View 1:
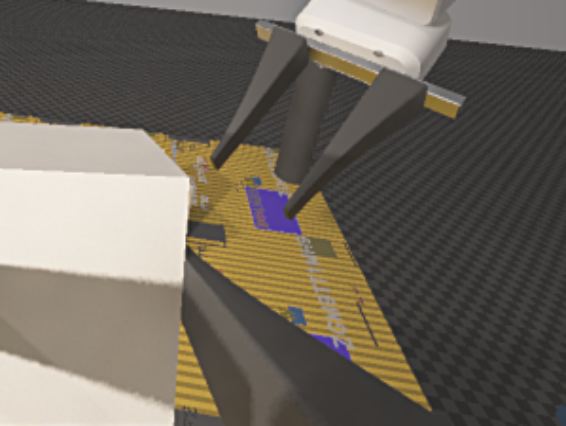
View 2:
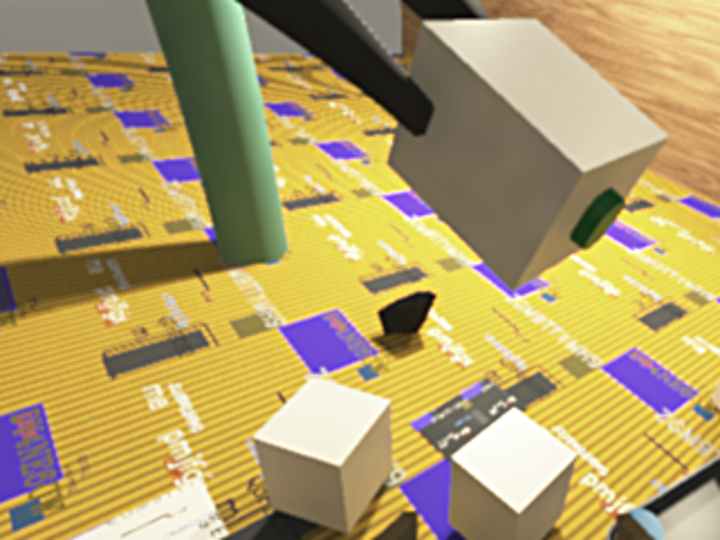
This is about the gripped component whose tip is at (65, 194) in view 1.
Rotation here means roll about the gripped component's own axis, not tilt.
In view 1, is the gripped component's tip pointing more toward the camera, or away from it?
Away
